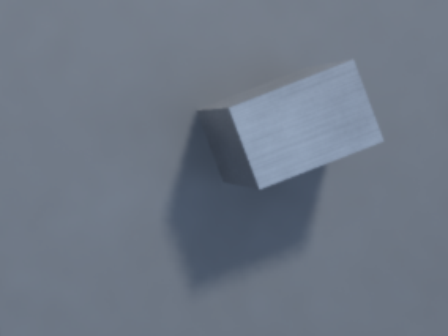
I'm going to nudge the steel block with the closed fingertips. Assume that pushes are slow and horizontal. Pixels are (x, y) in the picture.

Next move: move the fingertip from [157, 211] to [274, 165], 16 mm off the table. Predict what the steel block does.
It slides, and turns counterclockwise by about 20° (seen from above).
